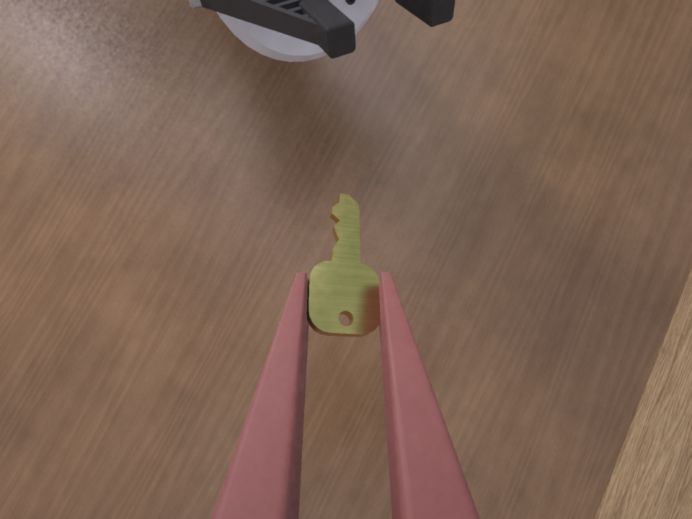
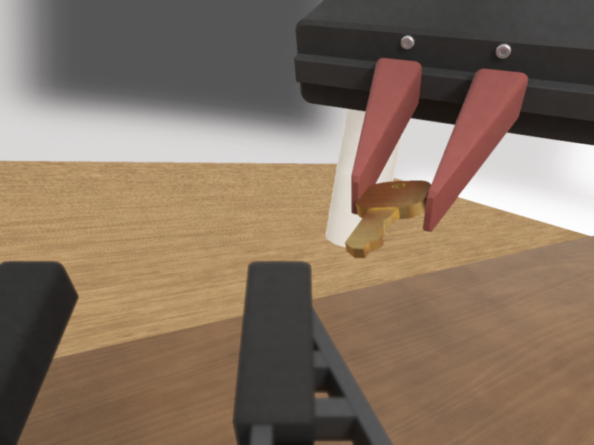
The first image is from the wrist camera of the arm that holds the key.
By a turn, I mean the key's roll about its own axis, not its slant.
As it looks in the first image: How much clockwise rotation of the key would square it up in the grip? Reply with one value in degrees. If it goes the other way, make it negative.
-15
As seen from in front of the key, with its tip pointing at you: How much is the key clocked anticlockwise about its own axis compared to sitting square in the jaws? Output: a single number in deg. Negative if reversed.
+15
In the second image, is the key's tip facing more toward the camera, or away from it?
toward
